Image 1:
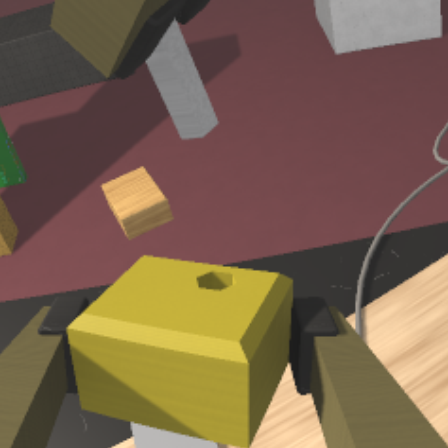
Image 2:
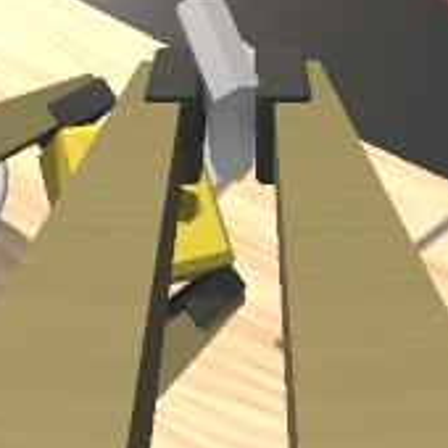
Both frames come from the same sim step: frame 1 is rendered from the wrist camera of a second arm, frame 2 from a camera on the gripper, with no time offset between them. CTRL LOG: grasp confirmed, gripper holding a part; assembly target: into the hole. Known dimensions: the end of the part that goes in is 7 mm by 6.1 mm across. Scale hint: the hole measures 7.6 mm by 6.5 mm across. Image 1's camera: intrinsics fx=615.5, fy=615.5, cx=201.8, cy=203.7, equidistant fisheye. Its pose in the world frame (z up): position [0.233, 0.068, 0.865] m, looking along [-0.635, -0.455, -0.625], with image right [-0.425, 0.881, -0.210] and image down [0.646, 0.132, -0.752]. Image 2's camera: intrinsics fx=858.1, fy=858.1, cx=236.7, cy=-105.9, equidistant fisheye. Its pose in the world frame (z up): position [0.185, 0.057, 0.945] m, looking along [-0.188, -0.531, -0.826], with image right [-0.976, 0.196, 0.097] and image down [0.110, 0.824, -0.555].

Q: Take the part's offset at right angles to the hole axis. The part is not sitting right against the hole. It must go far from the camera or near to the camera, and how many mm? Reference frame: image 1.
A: Far from the camera, by 4 mm.
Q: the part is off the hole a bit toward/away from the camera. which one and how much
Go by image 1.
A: toward, 4 mm
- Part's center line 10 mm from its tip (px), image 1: (175,74)
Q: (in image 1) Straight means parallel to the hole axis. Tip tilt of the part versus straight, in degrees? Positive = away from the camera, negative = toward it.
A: +21°
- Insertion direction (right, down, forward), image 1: [0.04, 0.93, 0.35]
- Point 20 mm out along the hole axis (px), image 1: (211,171)
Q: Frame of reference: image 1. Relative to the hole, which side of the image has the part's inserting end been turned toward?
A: Right
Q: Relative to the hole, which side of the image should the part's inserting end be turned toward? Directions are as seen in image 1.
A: Left
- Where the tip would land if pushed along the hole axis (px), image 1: (206,292)
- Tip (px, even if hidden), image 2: (232,162)
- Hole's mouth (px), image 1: (215,280)
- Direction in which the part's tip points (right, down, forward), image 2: [0.01, 0.62, 0.78]
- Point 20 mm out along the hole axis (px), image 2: (233,174)
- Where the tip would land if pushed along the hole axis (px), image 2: (164,210)
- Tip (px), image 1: (198,127)
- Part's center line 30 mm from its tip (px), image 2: (228,79)
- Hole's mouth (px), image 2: (185,206)
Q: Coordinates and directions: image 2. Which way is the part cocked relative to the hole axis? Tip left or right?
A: Right
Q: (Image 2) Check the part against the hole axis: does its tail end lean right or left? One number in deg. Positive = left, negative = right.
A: 27
